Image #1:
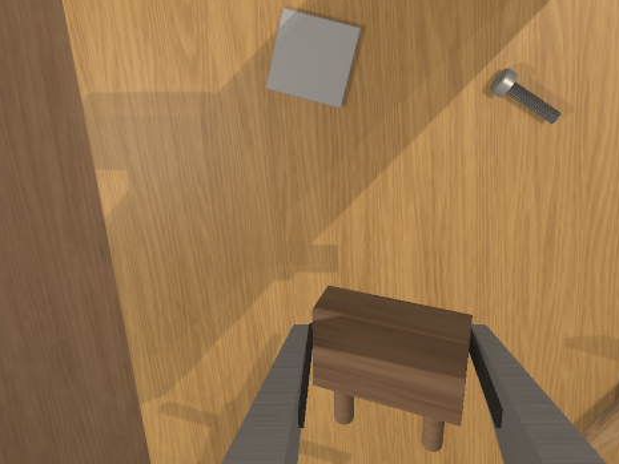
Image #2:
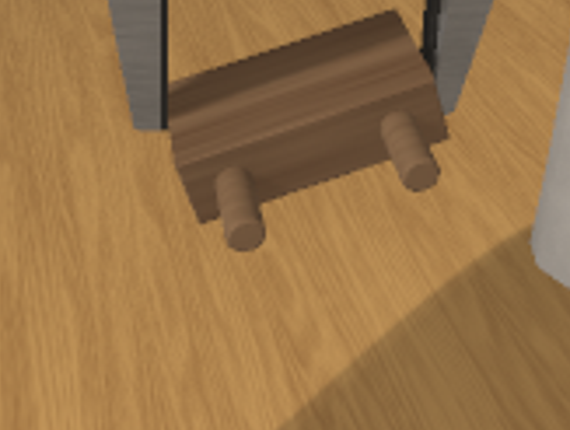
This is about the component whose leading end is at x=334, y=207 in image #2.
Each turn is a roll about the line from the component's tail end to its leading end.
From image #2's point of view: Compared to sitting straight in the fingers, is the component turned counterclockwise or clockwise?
Counterclockwise
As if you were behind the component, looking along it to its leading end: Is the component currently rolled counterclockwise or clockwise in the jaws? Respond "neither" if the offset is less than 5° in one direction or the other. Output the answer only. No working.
Clockwise
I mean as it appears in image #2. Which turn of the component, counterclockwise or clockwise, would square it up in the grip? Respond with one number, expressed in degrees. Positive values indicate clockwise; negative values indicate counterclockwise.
18
